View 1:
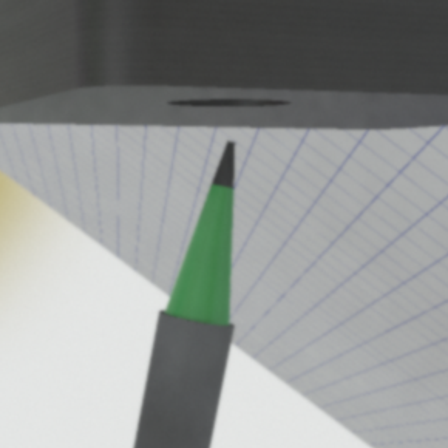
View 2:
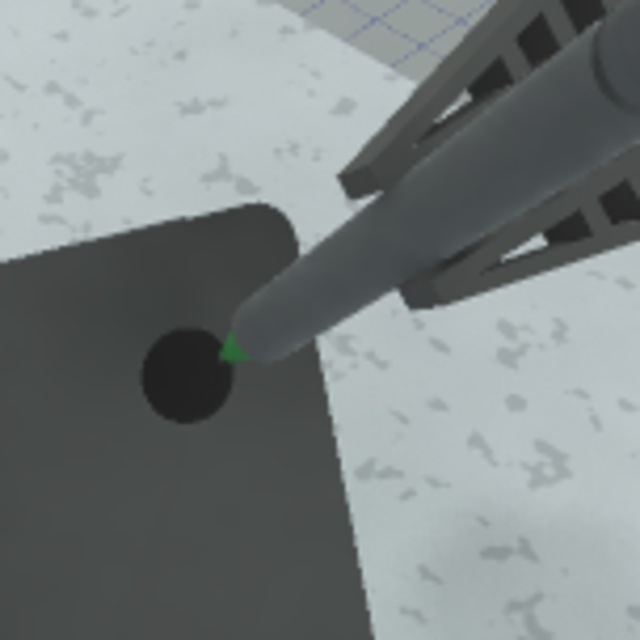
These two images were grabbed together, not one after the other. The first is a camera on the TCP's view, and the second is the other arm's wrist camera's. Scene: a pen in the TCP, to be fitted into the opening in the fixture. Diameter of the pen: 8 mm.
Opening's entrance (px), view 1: (229, 103)
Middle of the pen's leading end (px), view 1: (231, 141)
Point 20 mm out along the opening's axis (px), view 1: (227, 297)
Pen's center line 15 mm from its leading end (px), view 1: (202, 288)
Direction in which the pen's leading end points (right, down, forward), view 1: [0.19, -0.96, -0.19]
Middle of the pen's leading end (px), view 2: (220, 360)
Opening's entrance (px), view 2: (187, 375)
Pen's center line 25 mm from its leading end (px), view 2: (286, 313)
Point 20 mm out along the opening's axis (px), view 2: (248, 371)
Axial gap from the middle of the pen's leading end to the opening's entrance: 3.9 mm
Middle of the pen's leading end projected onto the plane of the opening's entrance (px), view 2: (208, 361)
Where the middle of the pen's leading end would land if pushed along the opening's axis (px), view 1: (231, 100)
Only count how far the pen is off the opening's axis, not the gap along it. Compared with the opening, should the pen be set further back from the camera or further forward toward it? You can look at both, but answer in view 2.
Further forward
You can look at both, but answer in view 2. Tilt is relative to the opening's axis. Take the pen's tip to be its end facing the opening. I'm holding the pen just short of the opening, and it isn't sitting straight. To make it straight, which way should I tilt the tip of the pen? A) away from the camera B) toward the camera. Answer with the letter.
B
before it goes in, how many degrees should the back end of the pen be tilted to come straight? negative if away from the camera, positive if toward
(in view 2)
-4°
